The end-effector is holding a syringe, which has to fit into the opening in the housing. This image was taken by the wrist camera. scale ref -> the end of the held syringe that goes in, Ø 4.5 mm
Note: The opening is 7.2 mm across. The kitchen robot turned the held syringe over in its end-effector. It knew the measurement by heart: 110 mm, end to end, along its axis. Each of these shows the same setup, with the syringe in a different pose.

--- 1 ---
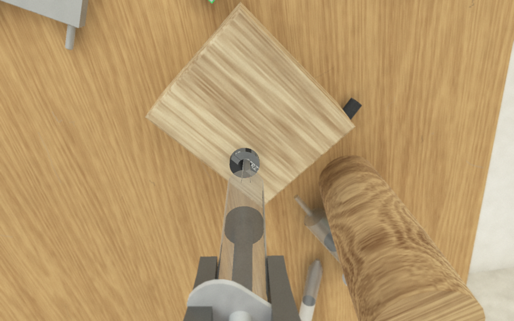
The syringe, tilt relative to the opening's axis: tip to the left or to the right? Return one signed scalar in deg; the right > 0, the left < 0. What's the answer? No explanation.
+2

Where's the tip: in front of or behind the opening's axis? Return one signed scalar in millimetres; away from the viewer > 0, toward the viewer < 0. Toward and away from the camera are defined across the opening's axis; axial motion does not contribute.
-4

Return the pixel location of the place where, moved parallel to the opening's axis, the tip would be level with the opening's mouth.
(246, 159)

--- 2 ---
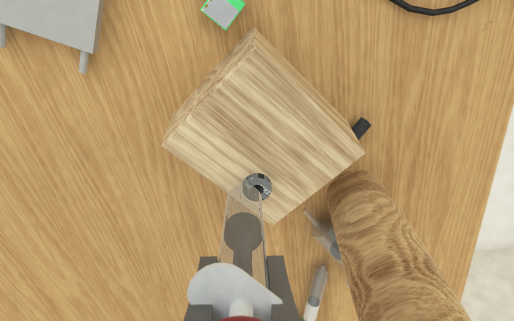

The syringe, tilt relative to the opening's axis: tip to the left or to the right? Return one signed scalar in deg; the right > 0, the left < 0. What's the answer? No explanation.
+1

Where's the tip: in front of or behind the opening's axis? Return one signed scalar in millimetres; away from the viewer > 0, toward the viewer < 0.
-7

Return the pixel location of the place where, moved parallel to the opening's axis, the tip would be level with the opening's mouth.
(244, 180)

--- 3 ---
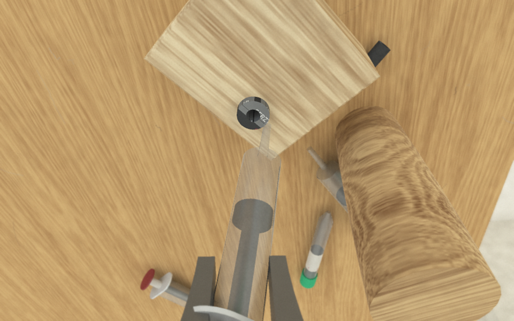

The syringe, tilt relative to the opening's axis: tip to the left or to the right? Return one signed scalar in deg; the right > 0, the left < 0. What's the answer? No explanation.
+6

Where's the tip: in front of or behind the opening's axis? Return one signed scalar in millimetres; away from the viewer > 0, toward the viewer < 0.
+2

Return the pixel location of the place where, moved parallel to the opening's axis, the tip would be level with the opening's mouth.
(267, 119)

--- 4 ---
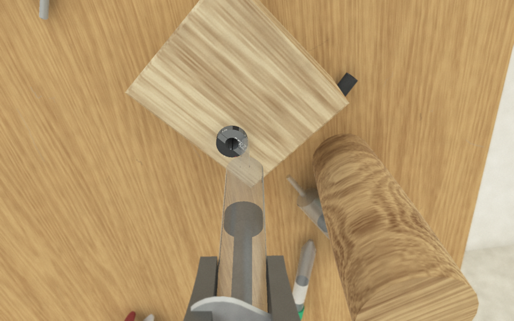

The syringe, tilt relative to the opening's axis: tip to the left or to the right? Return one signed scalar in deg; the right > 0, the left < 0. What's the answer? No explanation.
+1

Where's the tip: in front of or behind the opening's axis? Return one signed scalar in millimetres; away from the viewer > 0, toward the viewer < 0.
-3

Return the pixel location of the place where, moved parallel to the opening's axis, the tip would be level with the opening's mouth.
(245, 139)

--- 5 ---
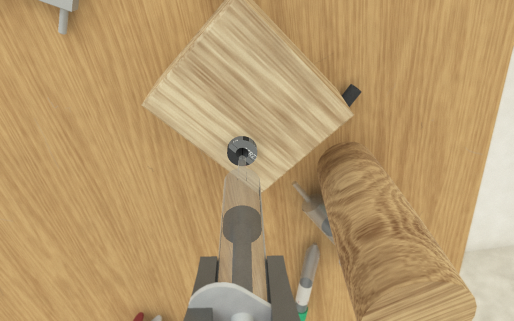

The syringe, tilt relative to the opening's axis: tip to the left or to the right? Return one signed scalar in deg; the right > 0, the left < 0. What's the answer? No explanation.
0

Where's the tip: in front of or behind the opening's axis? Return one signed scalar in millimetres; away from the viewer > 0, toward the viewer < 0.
0

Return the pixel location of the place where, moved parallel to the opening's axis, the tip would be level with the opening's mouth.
(242, 153)

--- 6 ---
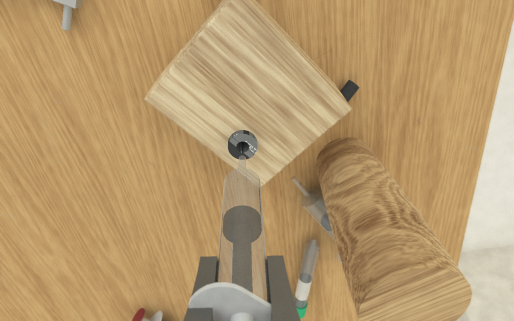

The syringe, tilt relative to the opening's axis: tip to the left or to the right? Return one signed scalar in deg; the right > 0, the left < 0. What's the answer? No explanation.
0

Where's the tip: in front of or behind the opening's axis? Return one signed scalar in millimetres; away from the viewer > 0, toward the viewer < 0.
+1

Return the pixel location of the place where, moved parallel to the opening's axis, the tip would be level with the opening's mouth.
(242, 149)
